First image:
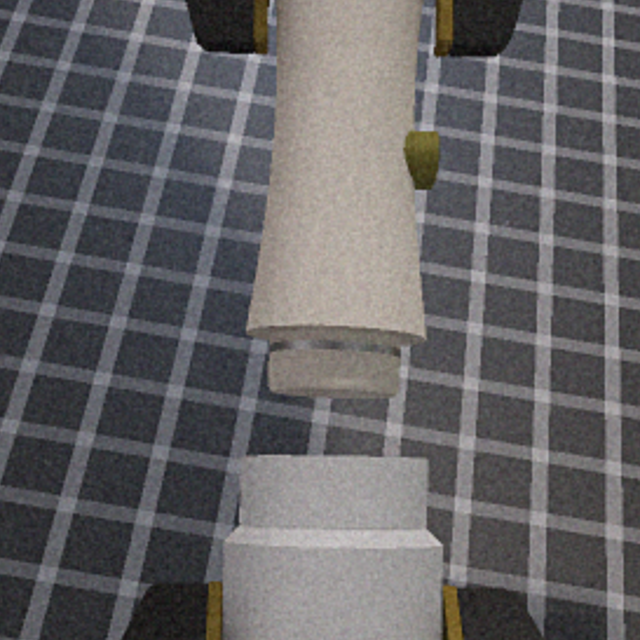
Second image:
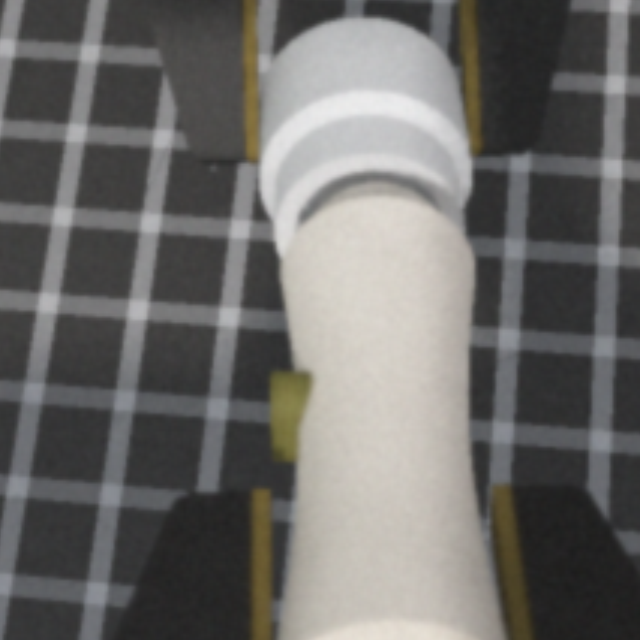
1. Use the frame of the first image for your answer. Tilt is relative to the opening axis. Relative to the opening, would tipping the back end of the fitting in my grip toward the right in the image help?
No
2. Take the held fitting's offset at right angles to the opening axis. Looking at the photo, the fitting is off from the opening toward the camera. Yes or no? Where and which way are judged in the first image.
Yes
